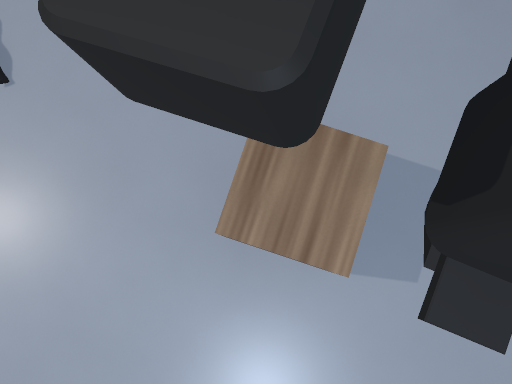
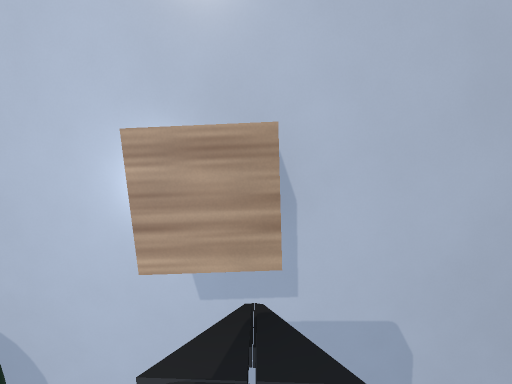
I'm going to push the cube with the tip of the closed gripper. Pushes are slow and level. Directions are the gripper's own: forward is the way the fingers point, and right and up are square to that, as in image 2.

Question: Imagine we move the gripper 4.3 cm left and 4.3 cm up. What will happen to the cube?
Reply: It slides, and turns clockwise by about 25° (seen from above).

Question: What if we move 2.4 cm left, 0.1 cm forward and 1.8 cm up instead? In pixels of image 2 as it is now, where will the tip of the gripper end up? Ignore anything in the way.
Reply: [199, 270]

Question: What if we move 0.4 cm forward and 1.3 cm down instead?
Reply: [253, 330]

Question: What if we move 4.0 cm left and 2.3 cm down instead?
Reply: [165, 352]

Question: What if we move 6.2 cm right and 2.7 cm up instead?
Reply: [400, 259]

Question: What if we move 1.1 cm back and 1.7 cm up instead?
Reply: [254, 289]

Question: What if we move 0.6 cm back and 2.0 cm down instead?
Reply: [252, 361]
